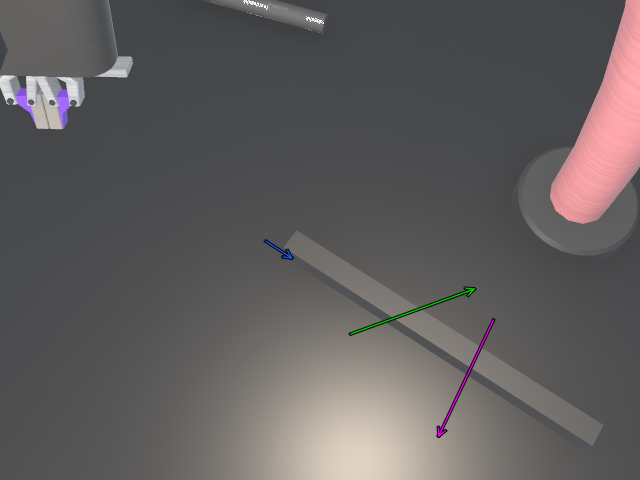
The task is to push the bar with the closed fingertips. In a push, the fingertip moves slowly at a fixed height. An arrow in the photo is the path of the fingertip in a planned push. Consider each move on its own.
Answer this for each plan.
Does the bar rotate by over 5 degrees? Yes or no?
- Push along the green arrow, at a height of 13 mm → Yes
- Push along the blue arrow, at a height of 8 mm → No
